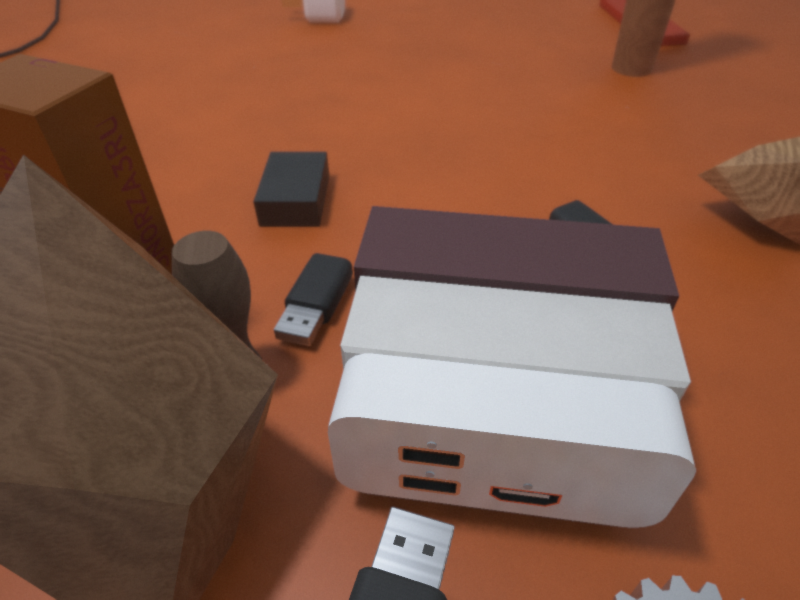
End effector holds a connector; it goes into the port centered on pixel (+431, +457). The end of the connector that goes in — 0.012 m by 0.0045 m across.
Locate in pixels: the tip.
(422, 520)
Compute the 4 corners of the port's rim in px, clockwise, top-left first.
(402, 447), (460, 454), (459, 466), (402, 459)
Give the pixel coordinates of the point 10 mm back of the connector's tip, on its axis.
(406, 574)
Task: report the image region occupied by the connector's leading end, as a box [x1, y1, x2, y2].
[391, 506, 454, 535]
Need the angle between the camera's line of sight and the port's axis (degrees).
59.7°
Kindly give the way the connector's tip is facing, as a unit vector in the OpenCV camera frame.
[0.30, -0.67, 0.68]
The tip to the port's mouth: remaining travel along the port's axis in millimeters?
18.1 mm
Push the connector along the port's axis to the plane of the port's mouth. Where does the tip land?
(432, 436)
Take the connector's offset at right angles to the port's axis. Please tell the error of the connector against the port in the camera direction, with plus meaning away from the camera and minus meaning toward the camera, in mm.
-8.3 mm
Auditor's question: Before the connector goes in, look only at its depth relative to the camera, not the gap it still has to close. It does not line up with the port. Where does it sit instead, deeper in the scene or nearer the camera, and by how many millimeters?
Nearer the camera, 8.3 mm
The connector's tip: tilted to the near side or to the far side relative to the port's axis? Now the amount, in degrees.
near side, 0.6°
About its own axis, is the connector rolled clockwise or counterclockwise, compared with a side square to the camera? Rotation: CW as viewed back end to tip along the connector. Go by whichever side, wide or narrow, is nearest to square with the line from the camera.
counterclockwise
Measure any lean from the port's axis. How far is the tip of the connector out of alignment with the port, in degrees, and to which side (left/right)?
9.2 degrees, right
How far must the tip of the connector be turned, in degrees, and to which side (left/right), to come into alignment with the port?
9.2 degrees, left
